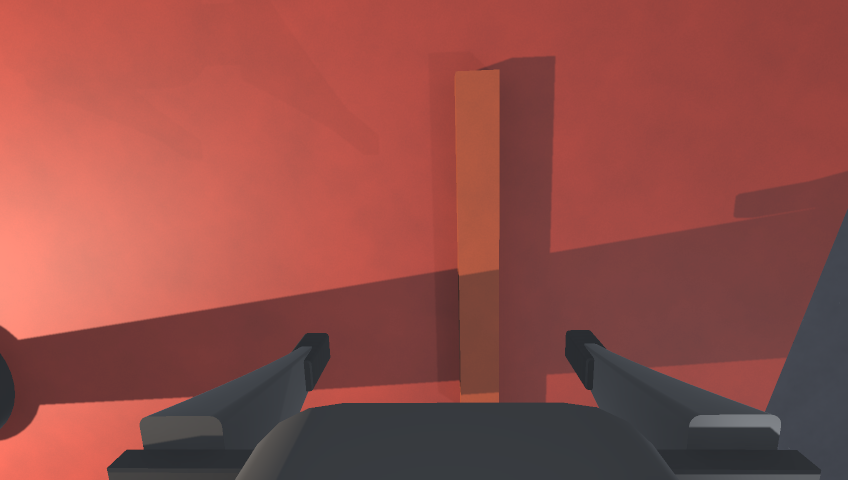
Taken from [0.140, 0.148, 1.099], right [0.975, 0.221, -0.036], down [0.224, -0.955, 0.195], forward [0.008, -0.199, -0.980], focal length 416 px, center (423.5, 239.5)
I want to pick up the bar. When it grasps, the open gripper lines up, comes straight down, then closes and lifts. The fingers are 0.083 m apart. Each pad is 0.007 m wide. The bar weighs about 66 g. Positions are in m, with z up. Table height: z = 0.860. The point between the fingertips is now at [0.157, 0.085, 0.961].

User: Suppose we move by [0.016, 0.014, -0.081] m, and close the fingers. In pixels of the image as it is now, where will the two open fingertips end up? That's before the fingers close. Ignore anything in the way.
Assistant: [402, 262] and [557, 259]

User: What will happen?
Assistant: The fingers miss it, and close on air.

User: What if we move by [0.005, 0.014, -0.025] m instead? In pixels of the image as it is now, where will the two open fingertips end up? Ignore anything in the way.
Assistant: [363, 290] and [567, 287]

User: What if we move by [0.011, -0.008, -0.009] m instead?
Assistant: [359, 361] and [579, 360]
